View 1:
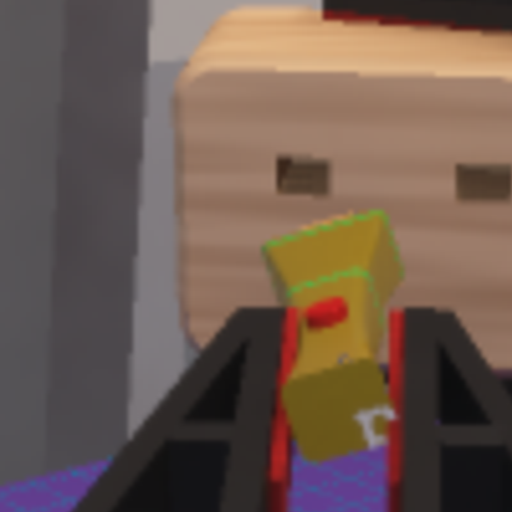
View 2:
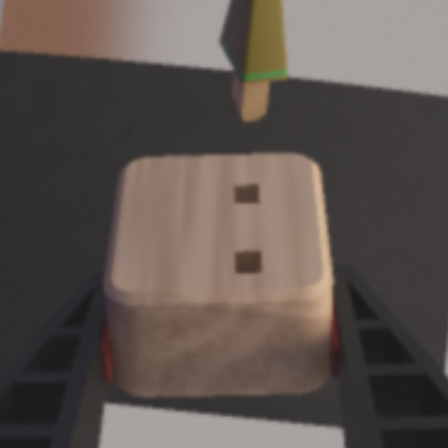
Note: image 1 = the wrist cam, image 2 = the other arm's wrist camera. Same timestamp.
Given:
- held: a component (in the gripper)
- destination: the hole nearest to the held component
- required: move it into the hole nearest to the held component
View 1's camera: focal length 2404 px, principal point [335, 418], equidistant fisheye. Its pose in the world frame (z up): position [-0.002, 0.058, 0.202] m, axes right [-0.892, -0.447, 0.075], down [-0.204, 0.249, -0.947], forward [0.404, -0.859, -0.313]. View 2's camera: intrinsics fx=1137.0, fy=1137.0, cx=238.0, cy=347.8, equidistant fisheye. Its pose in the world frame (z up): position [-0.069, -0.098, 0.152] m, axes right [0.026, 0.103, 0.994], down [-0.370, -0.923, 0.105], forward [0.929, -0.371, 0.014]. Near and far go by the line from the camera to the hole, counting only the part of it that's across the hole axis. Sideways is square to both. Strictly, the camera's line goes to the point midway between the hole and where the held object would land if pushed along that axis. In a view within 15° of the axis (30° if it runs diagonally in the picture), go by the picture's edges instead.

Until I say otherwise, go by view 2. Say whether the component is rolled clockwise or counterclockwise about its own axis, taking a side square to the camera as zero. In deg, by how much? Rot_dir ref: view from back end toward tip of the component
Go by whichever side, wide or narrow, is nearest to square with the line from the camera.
Unclear from this view: probably between 11° counterclockwise and 44° counterclockwise. A closer look or another angle would help.
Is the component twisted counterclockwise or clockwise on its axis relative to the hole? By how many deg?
Counterclockwise, 17°
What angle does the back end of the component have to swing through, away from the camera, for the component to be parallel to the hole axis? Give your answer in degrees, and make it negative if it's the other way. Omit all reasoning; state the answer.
8
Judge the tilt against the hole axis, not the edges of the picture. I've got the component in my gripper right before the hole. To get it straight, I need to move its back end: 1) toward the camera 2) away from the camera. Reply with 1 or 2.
2
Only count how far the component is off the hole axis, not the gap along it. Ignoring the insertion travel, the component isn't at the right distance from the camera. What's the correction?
Move it farther from the camera.
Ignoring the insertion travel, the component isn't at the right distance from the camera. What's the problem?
It's too close to the camera.
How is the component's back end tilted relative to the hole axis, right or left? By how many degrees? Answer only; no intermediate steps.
Right, 5°
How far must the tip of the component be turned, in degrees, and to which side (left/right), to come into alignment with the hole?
5 degrees, right
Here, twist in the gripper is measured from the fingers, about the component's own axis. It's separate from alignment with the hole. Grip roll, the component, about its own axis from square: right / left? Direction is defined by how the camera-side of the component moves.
Right
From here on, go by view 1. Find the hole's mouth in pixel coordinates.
[302, 176]
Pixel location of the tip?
[332, 232]
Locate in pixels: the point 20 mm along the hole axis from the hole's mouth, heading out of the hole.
[270, 249]
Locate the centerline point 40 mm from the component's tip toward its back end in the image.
[338, 375]
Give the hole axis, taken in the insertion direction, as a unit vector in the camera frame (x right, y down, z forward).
[0.13, -0.41, 0.90]
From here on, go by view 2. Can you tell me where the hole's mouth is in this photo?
[246, 193]
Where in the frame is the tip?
[248, 115]
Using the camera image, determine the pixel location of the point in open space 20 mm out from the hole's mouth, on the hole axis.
[243, 76]
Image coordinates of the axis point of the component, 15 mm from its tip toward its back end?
[255, 24]
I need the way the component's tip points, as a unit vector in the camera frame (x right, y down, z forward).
[-0.06, 0.65, 0.76]
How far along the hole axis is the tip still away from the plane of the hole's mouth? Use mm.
16 mm
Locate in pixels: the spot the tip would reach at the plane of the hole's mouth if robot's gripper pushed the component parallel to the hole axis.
[250, 212]
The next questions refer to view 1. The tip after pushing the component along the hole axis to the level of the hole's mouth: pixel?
[354, 173]
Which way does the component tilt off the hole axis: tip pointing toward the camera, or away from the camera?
Away
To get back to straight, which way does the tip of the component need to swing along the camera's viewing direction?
Toward the camera
